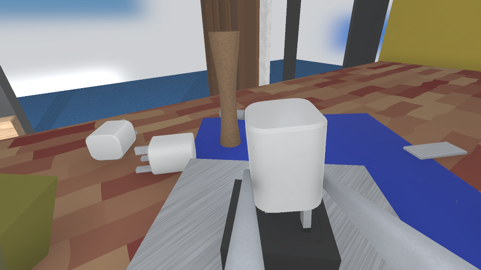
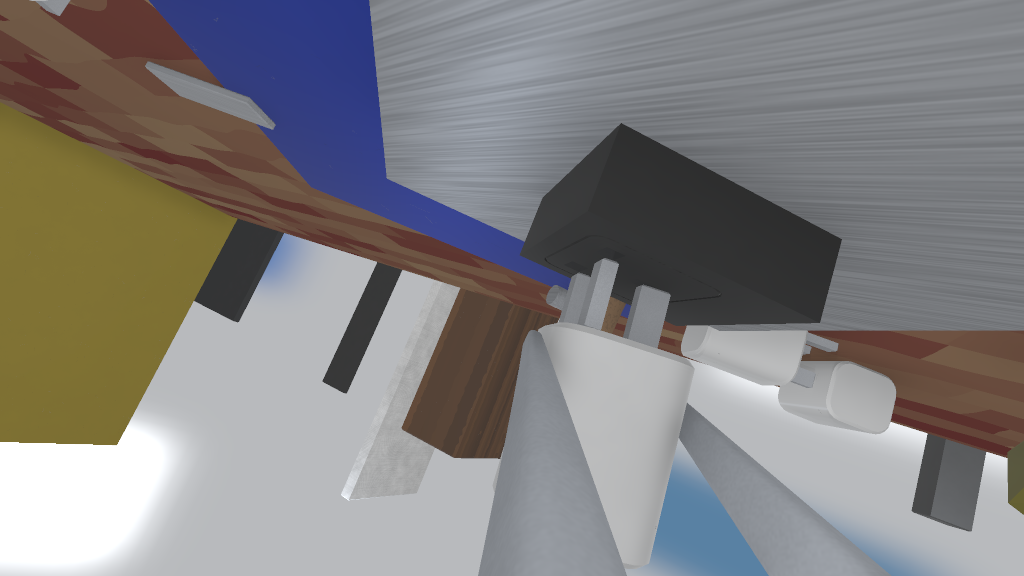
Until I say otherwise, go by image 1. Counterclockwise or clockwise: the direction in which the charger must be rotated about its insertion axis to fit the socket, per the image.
clockwise

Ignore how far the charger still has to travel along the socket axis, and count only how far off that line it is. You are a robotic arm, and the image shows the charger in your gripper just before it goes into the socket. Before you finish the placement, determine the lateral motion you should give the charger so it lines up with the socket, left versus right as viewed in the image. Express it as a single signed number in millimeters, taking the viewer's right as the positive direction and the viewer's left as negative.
+1.1 mm

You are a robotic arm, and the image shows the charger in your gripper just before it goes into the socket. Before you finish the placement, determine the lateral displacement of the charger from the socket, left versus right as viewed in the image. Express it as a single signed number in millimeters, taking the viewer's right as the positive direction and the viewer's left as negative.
-1.1 mm

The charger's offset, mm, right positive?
-1.1 mm

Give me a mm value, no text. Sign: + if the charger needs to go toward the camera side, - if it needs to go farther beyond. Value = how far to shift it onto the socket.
-1.1

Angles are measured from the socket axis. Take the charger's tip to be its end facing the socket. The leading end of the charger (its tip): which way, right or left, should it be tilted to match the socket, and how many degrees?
Left, 4.6°

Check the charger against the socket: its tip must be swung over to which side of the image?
Left
